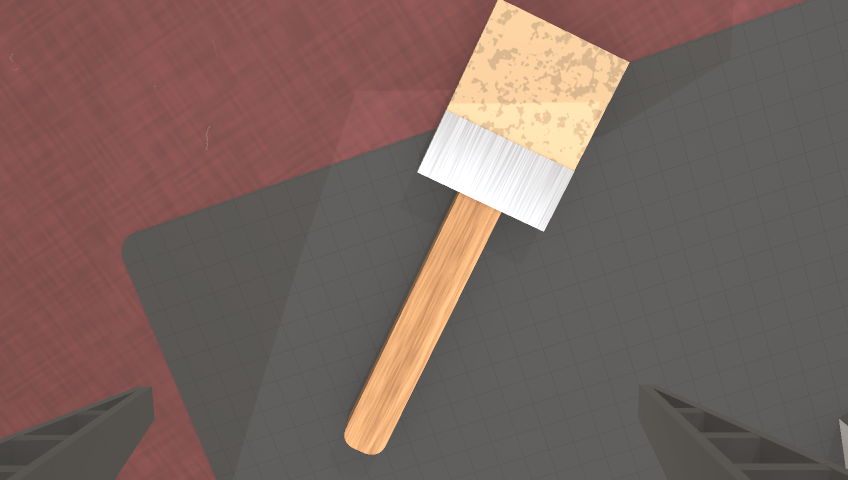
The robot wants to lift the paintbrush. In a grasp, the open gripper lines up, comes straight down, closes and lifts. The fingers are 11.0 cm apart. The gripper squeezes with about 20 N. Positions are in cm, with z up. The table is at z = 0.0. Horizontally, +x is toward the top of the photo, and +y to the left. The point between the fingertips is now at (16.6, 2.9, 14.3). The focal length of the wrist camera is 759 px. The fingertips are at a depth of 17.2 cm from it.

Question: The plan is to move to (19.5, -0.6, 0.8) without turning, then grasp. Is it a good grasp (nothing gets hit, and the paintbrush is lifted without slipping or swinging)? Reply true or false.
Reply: true

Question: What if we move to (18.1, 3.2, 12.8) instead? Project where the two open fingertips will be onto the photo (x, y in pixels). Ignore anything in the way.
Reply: (160, 320) and (616, 317)

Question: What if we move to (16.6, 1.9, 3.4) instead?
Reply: (290, 283) and (589, 281)
